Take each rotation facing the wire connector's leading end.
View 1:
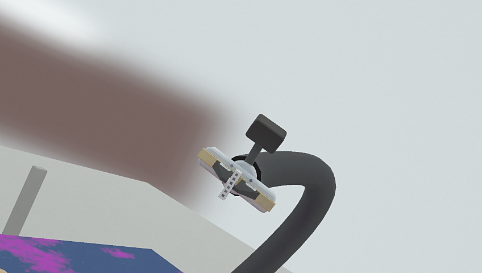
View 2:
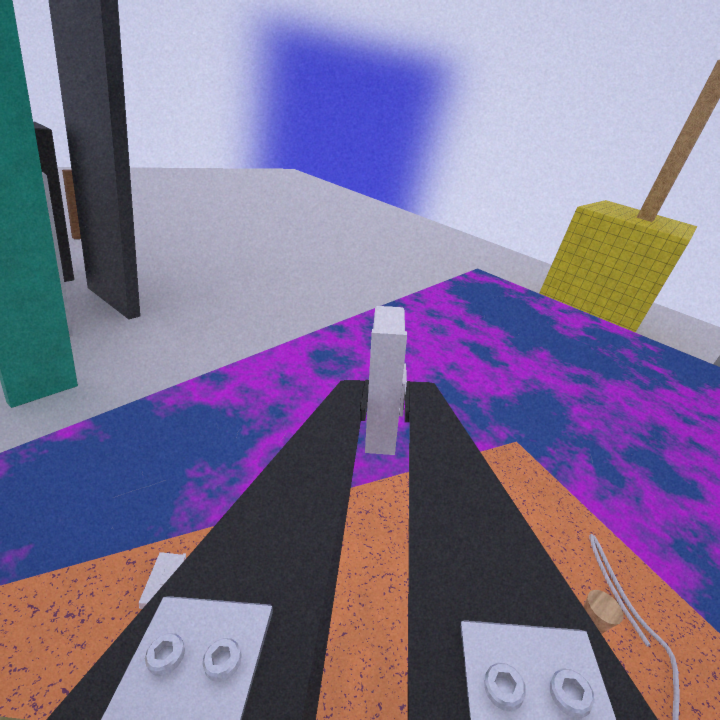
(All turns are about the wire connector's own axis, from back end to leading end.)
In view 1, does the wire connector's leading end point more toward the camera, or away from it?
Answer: toward
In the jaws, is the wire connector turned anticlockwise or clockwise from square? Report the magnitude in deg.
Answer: 4° anticlockwise
